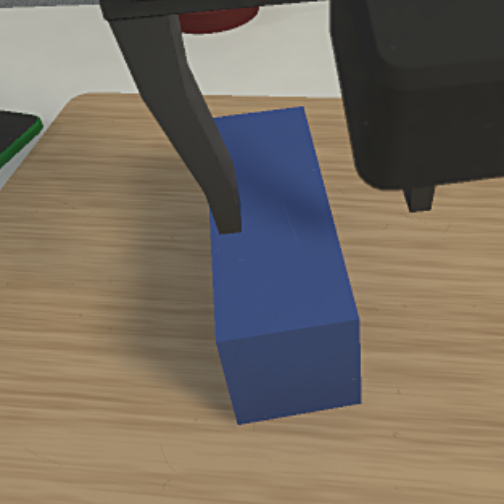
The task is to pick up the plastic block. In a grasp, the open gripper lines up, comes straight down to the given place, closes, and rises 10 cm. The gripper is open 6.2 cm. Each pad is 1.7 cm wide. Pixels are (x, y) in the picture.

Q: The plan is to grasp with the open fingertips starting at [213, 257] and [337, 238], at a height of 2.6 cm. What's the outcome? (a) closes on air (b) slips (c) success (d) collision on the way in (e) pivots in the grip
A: c
